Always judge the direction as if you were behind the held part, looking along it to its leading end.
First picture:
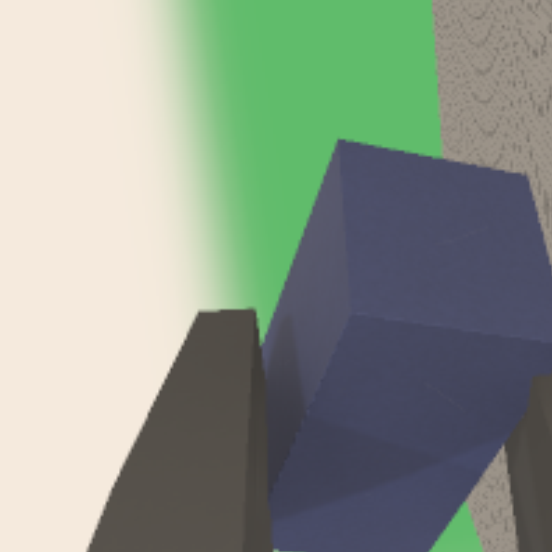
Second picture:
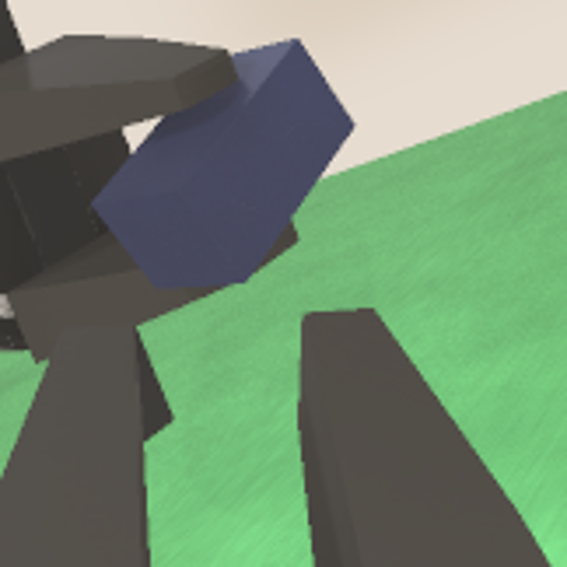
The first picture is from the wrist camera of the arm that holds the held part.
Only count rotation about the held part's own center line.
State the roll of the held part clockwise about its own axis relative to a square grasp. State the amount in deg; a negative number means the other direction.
18.3
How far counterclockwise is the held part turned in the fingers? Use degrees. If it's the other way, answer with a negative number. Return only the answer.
-18.3
